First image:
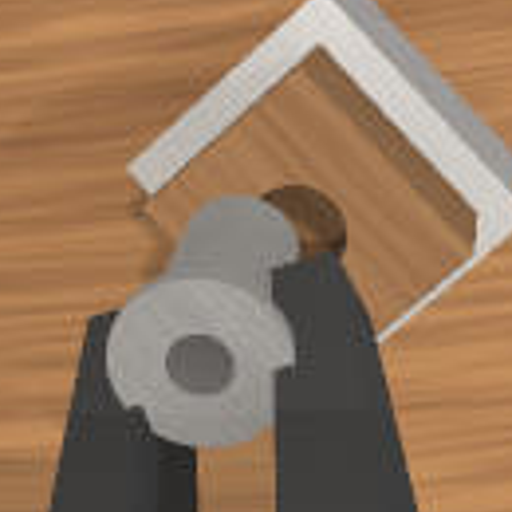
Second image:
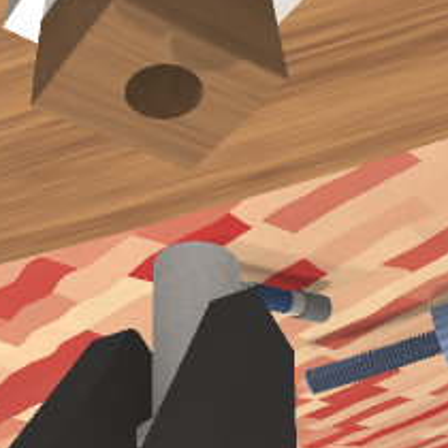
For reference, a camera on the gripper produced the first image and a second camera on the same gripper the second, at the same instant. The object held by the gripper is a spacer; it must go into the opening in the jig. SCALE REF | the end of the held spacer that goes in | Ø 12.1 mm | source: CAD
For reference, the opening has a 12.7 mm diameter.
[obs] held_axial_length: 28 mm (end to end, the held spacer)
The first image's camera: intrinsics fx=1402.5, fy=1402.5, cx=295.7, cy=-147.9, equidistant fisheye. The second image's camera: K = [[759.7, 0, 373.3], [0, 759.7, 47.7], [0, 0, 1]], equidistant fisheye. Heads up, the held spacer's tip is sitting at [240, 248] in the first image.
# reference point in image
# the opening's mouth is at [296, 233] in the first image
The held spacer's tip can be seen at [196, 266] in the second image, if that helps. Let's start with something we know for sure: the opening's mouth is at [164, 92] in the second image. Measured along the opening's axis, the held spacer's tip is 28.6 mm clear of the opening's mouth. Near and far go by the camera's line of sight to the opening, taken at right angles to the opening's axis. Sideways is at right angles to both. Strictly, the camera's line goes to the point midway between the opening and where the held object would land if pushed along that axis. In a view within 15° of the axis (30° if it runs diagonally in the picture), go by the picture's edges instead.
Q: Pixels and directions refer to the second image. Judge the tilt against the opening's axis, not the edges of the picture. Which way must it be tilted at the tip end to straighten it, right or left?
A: left

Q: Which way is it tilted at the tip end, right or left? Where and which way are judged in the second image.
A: right

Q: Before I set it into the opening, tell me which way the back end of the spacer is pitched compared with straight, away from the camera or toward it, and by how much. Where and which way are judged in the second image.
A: Toward the camera by 4.8°

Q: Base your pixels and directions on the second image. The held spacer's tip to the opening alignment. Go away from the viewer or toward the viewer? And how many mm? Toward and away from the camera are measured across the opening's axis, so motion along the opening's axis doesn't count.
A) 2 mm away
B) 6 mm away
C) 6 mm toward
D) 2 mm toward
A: C

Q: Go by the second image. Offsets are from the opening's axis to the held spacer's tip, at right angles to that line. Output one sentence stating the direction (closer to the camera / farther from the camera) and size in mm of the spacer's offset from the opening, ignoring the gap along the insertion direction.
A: The spacer is 6 mm farther from the camera.

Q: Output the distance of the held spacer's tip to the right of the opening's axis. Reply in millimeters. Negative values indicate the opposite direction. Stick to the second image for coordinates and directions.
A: 3

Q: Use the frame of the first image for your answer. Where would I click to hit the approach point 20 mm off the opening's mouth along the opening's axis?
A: [270, 280]

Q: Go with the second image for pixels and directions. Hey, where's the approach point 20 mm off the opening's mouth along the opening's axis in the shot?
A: [170, 195]

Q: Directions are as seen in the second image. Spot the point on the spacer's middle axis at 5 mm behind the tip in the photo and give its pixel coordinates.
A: [197, 296]

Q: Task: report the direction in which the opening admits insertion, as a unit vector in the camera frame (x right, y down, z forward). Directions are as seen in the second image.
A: [-0.23, -0.69, 0.69]

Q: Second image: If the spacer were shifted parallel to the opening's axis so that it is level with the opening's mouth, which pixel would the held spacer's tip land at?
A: [182, 115]

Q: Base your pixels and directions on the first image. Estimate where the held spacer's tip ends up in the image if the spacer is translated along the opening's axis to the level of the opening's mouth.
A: [282, 186]

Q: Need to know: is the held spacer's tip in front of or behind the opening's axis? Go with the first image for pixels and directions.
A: In front

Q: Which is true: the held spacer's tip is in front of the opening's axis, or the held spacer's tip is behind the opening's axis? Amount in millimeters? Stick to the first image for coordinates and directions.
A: In front, 4 mm
